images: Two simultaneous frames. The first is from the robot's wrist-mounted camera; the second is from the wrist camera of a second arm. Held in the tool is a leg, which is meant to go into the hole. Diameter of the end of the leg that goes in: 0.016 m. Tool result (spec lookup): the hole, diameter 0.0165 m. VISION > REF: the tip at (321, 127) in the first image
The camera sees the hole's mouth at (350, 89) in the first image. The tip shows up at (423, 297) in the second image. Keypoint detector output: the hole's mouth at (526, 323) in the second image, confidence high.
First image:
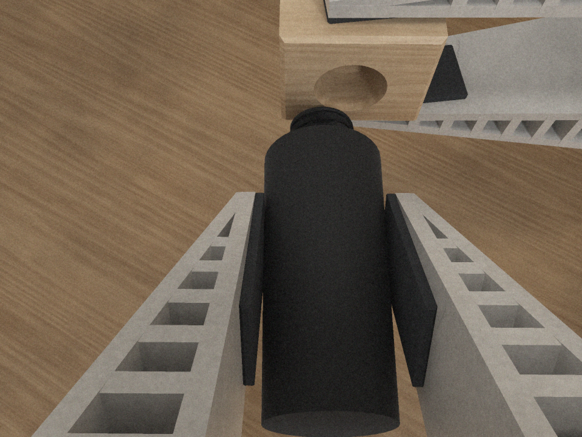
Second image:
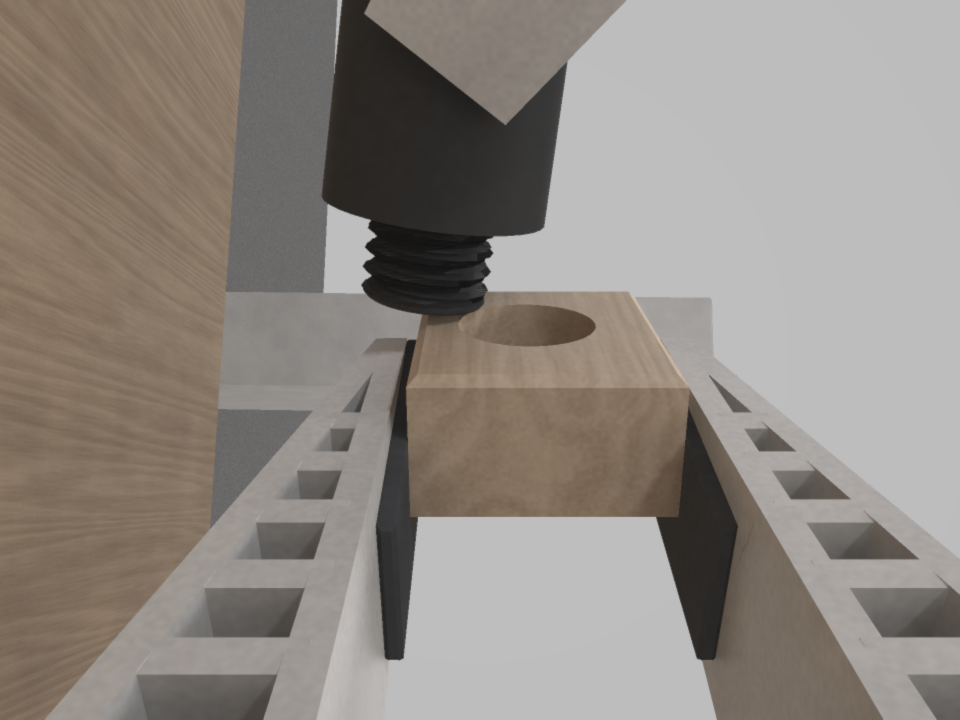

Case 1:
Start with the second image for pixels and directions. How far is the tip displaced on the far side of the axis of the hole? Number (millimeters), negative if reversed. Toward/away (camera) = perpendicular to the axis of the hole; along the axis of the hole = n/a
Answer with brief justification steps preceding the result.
The second image: tip at (423, 297), hole at (526, 323)
The first image: tip at (321, 127), hole at (350, 89)
Let g be the gap along the axis, d the offset away from the second image's camera, and s the offset to the right in the second image
s ≈ -12.7 mm
In the second image it looks 3.1 mm out along the axis: 0.95 g + 0.3 d + 0.02 s = 3.1
In the first image it looks -7.5 mm across the axis (right is positive): -0.99 d + 0.12 s = -7.5
Solving: g = 1.6 mm, d = 6.0 mm
Answer: +6.0
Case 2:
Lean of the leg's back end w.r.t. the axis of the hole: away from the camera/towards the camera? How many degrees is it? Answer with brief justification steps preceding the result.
If it were straight, the leg would be seen about 74° from end-on
It's seen about 74° from end-on
Its back end leans 74 - 74 = 0°
Answer: 0 deg
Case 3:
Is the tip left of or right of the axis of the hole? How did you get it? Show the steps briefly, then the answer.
Tip at (423, 297), hole at (526, 323)
Gap along the axis ≈ 1.7 mm
Pushed straight in, it lands at (423, 309)
Its miss has a component of 102.9 px left
Scale that way ≈ 8.09 px/mm
Offset = 102.9 / 8.09 = 12.7 mm
Answer: Left
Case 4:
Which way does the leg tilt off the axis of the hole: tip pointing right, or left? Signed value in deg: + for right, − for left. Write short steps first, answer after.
Tip at (423, 297)
20 mm back along its center line: (443, 136)
If it were straight, that would be at (419, 134)
The difference has a component of 23.6 px right
At about 8.45 px/mm, that's 23.6 / 8.45 = 2.8 mm
Its back end leans asin(2.8 / 20) = 8° that way, so its tip points left
Answer: -8
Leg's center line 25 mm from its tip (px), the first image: (323, 213)
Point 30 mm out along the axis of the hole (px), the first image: (355, 210)
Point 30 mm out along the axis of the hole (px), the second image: (531, 60)
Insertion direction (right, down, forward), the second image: [0.00, 0.94, 0.34]
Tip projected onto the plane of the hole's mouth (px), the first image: (321, 121)
